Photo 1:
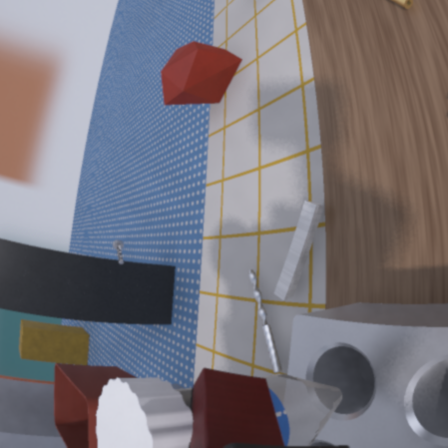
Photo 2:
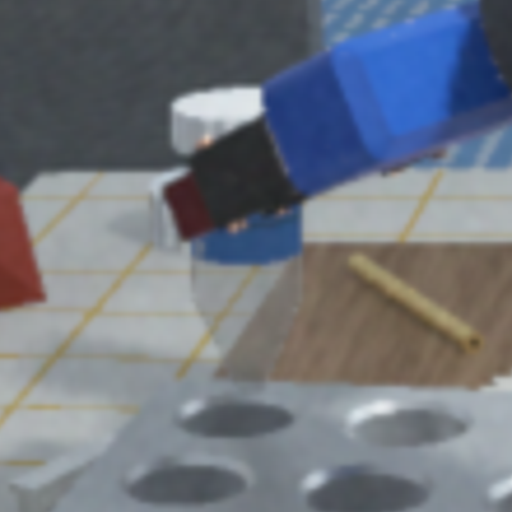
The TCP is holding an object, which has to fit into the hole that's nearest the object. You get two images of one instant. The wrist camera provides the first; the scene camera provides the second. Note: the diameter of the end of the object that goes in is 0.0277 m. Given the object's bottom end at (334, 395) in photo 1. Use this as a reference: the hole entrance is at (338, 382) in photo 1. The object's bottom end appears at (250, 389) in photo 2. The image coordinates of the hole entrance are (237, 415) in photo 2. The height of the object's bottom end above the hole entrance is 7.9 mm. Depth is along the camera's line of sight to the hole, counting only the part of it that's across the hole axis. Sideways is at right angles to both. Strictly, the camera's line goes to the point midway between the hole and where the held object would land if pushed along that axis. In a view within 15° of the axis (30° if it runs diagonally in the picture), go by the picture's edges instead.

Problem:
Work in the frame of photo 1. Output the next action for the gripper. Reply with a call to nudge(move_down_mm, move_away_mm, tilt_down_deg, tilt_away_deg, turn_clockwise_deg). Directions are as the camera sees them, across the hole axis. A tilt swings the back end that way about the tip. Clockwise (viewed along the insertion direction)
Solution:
nudge(-4.2, 2.7, 1, 3, 0)
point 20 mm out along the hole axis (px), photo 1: (300, 396)
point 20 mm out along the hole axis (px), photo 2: (231, 341)
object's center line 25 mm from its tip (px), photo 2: (247, 295)
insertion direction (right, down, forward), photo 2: [0.10, 0.95, 0.29]
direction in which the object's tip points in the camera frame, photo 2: [0.06, 0.96, 0.27]
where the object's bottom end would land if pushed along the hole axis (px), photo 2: (252, 418)
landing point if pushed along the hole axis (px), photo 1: (348, 389)
